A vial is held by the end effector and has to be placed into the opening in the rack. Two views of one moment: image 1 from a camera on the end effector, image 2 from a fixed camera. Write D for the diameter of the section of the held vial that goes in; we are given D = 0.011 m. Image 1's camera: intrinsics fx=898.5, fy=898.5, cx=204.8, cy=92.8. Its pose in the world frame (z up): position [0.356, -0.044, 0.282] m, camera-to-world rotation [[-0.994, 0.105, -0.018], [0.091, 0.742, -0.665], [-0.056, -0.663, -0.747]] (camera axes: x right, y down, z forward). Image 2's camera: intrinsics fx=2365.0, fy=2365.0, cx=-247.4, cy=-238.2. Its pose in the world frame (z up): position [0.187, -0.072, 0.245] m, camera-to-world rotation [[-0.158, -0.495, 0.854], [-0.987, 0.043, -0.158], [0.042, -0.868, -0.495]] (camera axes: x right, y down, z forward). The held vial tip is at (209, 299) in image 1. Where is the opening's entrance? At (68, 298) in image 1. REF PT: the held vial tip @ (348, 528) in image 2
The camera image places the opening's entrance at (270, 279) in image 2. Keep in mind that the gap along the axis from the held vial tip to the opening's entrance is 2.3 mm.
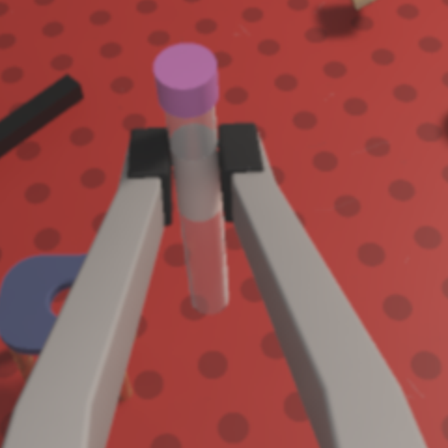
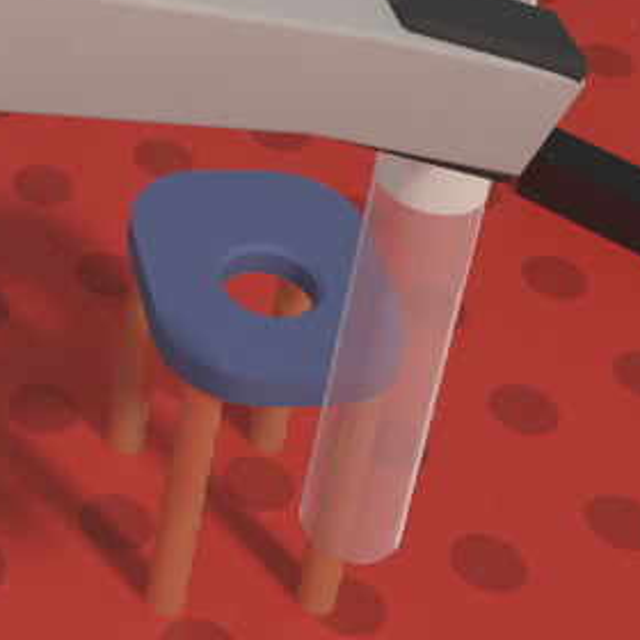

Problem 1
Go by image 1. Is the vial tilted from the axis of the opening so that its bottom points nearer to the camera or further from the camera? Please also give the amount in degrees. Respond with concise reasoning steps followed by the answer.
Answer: If it were straight, the vial would be seen about 29° from end-on
It's seen about 29° from end-on
Its back end leans 29 - 29 = 0°
So: 0°
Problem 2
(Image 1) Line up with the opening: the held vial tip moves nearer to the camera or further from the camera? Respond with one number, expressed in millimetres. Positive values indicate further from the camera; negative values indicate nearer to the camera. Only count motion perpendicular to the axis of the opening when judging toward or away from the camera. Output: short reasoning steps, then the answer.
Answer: Image 1: bottom at (209, 299), opening at (68, 298)
Image 2: bottom at (348, 528), opening at (270, 279)
Let g be the gap along the axis, d the offset away from image 1's camera, and s the offset to the right in image 1
s ≈ 40.3 mm
In image 1 it looks -14.7 mm out along the axis: 0.51 g + 0.85 d - 0.12 s = -14.7
In image 2 it looks -24.2 mm out along the axis: 0.76 g + 0.38 d - 0.52 s = -24.2
Solving: g = 2.2 mm, d = -12.9 mm
So: +12.9
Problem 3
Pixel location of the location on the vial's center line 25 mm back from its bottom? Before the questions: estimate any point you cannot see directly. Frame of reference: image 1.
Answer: (205, 253)
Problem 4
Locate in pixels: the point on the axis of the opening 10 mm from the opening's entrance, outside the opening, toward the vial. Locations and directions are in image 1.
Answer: (62, 281)
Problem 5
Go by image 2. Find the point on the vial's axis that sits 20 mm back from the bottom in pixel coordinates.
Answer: (380, 394)
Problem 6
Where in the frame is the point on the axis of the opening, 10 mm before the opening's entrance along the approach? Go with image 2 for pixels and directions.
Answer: (282, 218)
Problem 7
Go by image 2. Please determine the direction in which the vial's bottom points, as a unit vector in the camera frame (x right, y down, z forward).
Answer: [-0.04, 0.87, 0.50]
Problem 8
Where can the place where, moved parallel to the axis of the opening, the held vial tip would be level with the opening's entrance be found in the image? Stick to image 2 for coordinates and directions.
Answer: (345, 543)
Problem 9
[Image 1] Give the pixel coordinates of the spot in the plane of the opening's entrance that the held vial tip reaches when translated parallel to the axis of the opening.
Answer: (210, 303)
